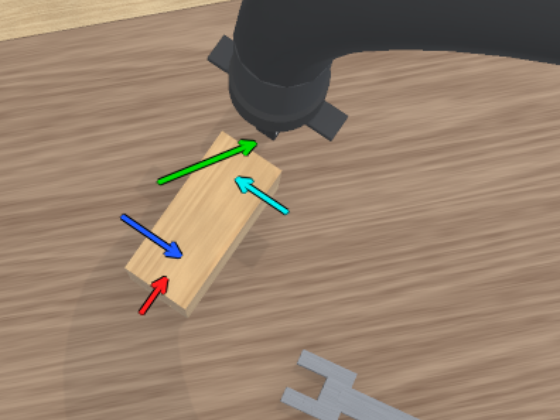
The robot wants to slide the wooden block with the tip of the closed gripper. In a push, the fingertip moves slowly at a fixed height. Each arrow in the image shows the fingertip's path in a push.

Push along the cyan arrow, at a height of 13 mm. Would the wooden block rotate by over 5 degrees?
Yes.
